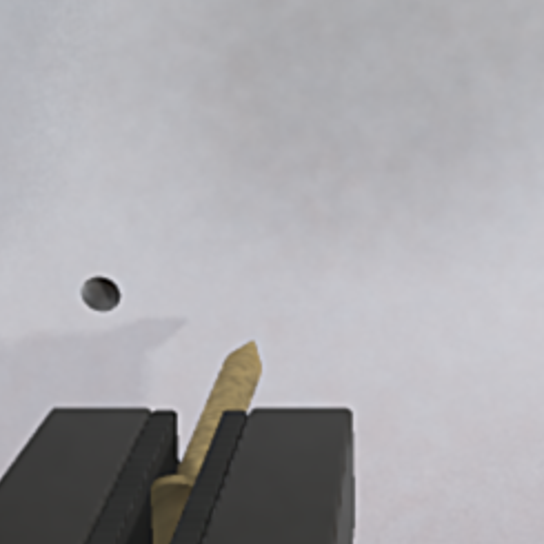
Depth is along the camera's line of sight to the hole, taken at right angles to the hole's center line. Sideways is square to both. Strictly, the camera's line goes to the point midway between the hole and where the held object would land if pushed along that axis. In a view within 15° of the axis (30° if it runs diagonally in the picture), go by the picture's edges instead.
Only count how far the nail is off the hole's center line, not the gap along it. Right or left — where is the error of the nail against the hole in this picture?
Right
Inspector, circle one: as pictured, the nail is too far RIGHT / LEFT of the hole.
Right
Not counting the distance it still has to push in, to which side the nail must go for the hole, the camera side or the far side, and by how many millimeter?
To the far side, 9 mm.
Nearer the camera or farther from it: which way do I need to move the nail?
Farther from it.
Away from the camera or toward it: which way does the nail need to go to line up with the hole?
away
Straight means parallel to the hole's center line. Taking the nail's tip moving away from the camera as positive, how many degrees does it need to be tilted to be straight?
-7°
